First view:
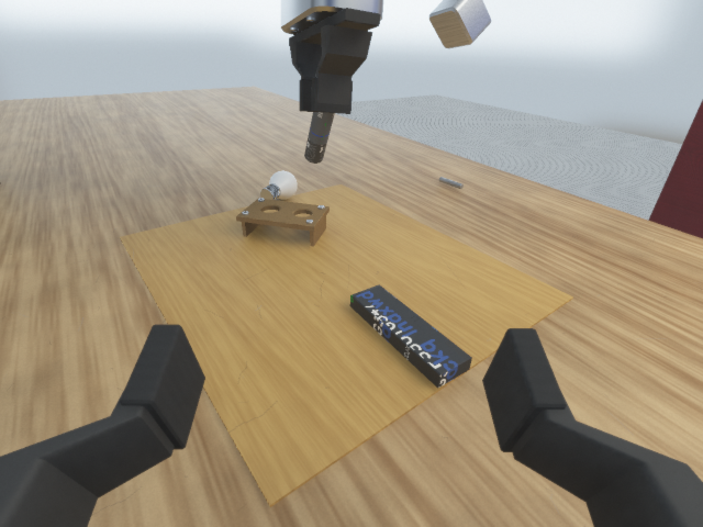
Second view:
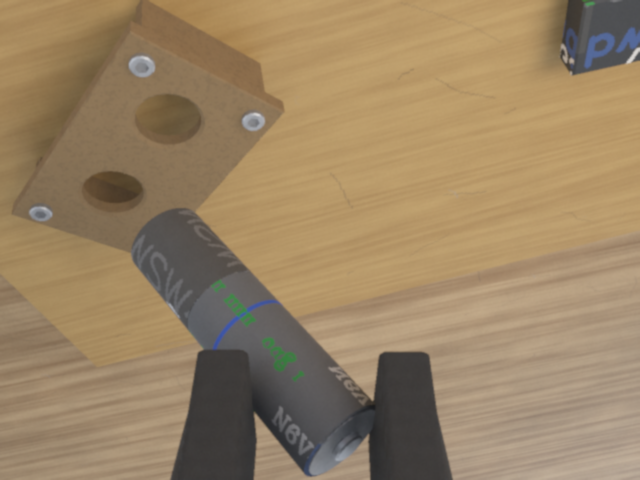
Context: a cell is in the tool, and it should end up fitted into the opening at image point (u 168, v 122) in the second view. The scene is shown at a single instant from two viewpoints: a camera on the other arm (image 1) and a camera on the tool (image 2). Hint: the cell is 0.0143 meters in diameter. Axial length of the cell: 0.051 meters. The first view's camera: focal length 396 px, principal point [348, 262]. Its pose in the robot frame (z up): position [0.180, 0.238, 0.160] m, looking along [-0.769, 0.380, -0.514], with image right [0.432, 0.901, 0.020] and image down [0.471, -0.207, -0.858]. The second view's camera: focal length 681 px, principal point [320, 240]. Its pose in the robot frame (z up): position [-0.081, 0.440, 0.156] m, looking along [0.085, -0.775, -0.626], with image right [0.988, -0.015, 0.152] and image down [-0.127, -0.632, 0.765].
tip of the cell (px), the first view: [313, 156]
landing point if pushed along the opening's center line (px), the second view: [163, 86]
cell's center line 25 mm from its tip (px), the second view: [245, 329]
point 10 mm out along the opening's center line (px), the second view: [169, 151]
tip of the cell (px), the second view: [165, 238]
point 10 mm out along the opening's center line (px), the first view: [302, 200]
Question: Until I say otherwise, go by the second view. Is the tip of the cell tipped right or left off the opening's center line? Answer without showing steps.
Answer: left
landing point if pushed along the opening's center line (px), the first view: [315, 210]
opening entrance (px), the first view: [302, 212]
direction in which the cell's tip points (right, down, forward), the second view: [-0.63, -0.59, 0.50]
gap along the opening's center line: 0.0443 m
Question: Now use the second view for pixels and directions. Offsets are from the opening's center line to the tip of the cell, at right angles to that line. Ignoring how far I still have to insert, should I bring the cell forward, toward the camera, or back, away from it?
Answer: I should bring it back.
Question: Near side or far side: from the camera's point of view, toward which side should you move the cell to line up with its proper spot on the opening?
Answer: Far side
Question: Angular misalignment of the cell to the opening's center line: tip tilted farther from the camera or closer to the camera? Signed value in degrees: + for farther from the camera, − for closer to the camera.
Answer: 6
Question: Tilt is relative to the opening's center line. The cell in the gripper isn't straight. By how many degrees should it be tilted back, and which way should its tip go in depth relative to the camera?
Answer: 6°, tip toward the camera
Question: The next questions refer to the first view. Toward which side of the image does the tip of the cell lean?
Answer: Left
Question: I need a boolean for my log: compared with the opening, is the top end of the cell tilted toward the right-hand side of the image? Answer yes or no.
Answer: yes
